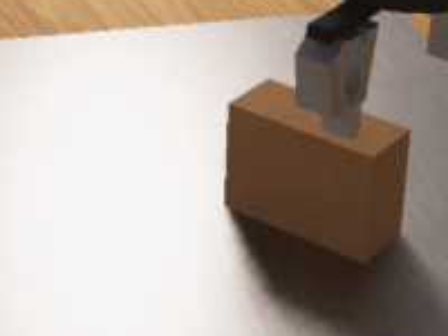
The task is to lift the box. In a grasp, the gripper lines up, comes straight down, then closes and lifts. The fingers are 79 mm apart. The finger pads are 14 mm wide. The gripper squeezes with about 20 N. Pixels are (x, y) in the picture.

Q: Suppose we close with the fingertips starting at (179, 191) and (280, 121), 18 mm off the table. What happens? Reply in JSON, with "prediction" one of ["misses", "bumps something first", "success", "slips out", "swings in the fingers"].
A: {"prediction": "success"}
